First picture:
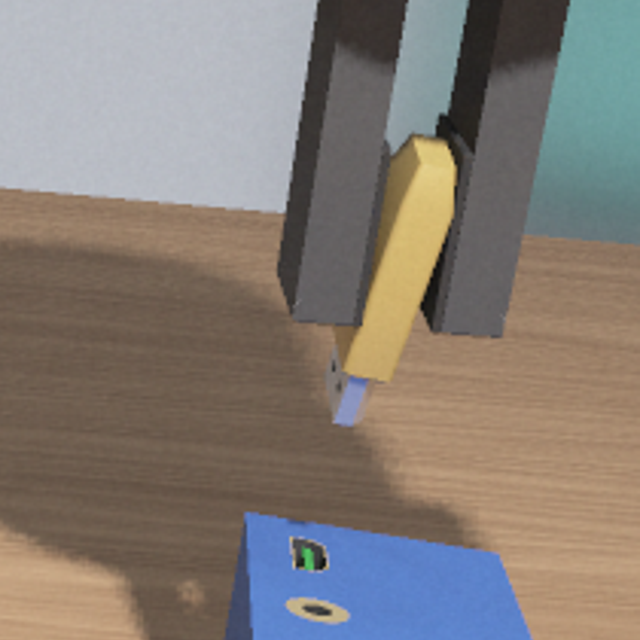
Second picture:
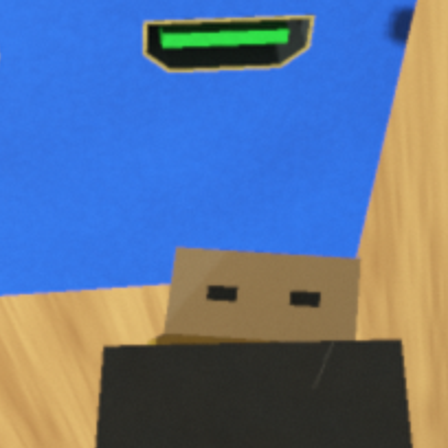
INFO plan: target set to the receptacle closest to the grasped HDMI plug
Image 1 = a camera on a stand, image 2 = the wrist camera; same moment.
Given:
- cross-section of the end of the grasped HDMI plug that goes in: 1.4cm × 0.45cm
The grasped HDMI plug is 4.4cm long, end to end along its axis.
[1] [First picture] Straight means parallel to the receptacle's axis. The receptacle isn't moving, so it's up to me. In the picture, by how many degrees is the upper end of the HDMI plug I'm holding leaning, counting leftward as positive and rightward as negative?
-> -8°
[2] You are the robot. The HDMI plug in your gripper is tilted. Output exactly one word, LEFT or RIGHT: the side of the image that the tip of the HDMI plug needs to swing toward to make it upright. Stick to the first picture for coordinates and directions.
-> RIGHT
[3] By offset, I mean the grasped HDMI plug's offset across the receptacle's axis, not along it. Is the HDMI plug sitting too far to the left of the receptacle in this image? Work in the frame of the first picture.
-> No
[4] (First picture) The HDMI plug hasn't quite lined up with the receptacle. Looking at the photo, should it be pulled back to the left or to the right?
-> It should be pulled back to the left.
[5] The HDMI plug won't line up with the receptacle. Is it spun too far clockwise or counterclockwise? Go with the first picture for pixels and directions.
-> It's spun 6° too far counterclockwise.
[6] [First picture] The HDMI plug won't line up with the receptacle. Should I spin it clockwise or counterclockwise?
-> Spin it 6° clockwise.
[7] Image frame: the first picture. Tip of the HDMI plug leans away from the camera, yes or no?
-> Yes
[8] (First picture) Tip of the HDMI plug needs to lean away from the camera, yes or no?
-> No
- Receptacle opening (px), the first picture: (309, 555)
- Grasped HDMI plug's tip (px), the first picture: (342, 402)
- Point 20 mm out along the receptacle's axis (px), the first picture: (330, 435)
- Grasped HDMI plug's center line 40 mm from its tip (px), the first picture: (424, 175)
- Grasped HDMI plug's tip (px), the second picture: (268, 268)
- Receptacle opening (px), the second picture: (227, 44)
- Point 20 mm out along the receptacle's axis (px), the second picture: (270, 206)
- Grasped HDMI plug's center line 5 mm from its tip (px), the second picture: (262, 321)
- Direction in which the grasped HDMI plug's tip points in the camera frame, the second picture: [0.10, -0.88, 0.47]
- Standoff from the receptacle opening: 25.8 mm
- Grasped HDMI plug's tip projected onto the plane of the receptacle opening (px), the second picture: (213, 53)
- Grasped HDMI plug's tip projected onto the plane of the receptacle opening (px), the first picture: (315, 558)
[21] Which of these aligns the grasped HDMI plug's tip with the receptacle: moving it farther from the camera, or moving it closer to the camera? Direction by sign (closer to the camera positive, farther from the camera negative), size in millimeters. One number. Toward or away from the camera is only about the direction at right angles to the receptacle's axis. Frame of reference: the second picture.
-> 0.5
